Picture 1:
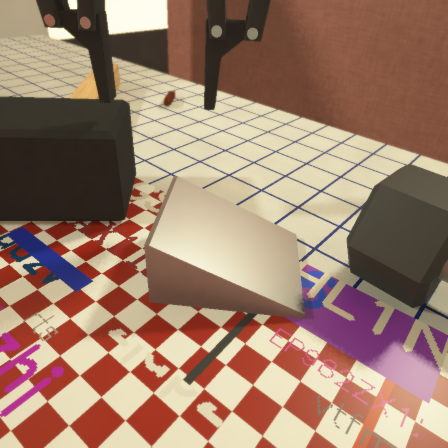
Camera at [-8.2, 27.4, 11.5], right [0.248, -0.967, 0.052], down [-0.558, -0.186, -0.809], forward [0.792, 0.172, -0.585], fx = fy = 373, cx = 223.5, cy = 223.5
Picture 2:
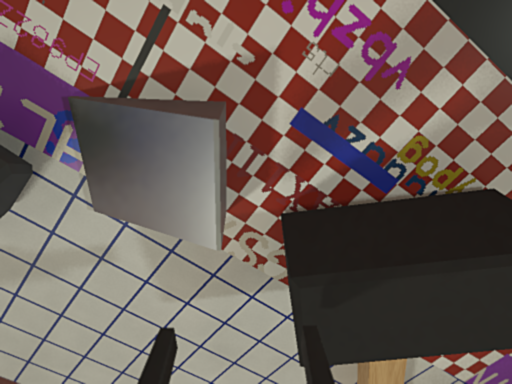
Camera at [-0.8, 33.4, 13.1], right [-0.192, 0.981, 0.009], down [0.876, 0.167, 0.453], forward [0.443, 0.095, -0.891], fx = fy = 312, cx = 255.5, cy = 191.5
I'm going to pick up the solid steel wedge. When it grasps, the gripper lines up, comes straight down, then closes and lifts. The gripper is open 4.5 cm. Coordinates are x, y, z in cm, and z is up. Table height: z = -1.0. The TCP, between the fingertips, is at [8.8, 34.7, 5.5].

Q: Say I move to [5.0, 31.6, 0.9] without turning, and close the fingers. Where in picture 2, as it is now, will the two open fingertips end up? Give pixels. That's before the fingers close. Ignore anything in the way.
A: [133, 175] and [239, 174]

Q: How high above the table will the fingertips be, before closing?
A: 1.9 cm

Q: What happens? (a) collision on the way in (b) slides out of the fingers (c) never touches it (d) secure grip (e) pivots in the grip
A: b
